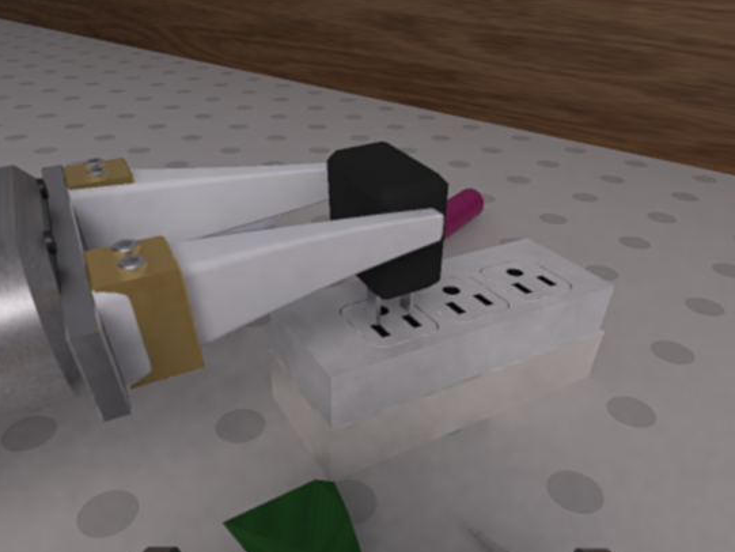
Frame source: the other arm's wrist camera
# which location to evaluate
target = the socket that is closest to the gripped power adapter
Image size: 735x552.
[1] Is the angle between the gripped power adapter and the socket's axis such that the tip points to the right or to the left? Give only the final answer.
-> right
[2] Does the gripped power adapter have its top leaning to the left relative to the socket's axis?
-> yes
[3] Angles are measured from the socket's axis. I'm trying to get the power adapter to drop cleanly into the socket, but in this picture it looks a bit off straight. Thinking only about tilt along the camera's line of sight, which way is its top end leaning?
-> Toward the camera
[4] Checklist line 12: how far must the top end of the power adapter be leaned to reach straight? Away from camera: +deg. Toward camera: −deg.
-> 3°
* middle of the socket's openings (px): x=388, y=318
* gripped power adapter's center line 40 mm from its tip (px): x=384, y=195
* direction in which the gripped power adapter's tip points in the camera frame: [0.02, 0.76, 0.65]
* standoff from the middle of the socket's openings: 4.2 mm
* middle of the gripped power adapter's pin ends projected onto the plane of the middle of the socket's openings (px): x=382, y=318
